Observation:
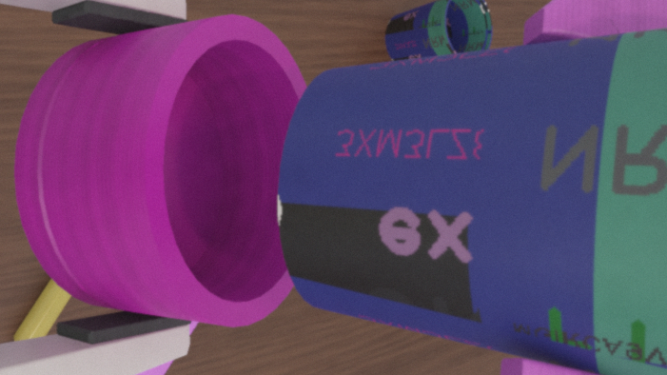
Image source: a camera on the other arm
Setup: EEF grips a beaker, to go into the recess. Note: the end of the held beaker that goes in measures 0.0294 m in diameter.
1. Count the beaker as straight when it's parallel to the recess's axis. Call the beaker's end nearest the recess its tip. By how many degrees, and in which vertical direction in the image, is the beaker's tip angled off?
3° up
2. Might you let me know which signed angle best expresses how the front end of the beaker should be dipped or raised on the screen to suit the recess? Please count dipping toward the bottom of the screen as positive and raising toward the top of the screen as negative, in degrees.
+3°
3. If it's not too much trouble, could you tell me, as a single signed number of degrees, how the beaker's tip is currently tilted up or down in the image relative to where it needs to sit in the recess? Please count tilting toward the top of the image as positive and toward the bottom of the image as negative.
+3°
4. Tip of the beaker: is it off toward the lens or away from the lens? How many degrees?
Toward the lens, 2°
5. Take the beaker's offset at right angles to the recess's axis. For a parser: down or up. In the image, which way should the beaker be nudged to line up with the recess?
up
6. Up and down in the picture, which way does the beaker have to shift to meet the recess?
Up
